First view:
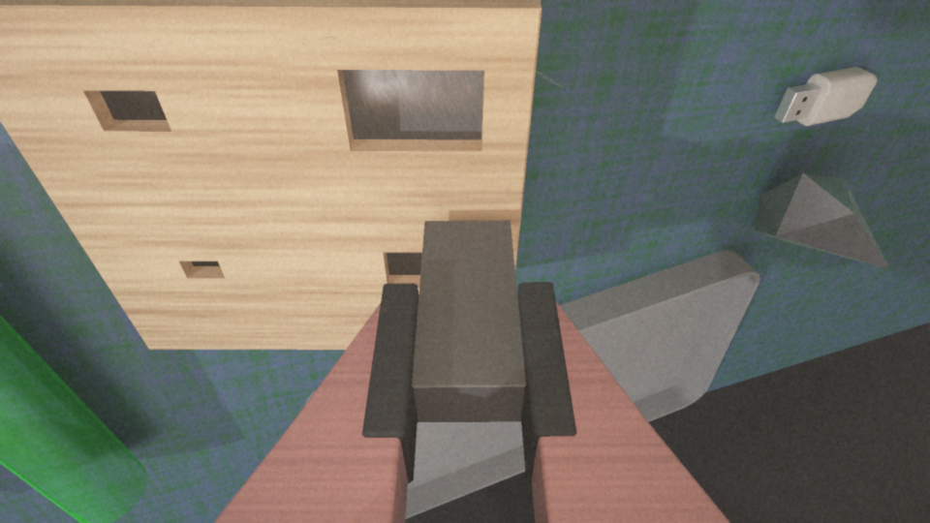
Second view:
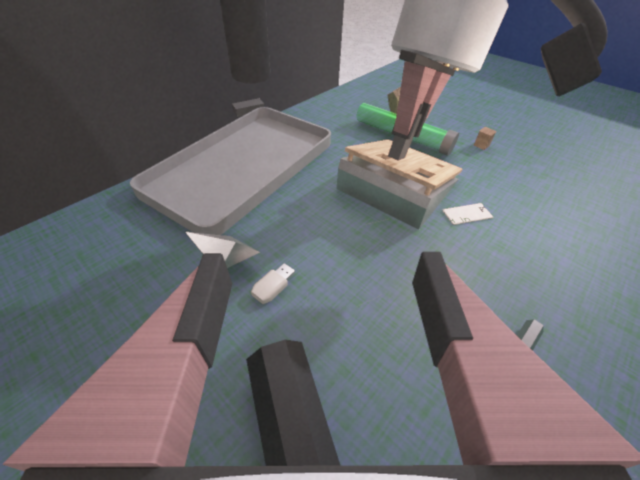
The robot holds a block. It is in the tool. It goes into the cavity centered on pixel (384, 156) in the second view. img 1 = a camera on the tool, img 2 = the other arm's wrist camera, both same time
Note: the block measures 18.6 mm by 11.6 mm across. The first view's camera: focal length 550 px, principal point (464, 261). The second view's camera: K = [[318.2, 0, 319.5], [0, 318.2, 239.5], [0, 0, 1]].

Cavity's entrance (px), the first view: (424, 270)
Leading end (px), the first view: (467, 239)
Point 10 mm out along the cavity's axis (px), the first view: (421, 300)
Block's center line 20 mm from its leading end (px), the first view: (468, 307)
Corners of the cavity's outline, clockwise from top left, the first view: (382, 252), (462, 252), (462, 287), (387, 287)
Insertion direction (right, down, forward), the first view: [0.00, -0.70, 0.72]
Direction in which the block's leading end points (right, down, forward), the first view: [0.00, -0.70, 0.72]
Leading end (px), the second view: (396, 157)
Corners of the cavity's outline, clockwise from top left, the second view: (374, 155), (382, 153), (393, 157), (385, 159)
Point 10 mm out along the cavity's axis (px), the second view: (387, 146)
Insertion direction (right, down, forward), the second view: [-0.23, 0.83, 0.51]
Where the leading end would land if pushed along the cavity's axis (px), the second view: (393, 163)
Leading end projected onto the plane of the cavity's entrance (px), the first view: (467, 221)

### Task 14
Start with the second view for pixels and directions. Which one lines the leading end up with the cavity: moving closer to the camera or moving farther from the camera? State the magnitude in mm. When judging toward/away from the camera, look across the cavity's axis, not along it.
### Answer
16 mm farther

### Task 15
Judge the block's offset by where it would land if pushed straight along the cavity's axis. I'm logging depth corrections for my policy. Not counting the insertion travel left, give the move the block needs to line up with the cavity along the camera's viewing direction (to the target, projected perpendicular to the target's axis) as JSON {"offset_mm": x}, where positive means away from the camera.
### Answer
{"offset_mm": 16}

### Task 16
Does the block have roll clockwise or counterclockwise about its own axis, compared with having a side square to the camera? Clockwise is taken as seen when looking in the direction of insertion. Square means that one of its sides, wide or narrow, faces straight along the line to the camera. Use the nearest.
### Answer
Clockwise

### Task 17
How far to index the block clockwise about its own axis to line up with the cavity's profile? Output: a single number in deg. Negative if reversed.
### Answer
1
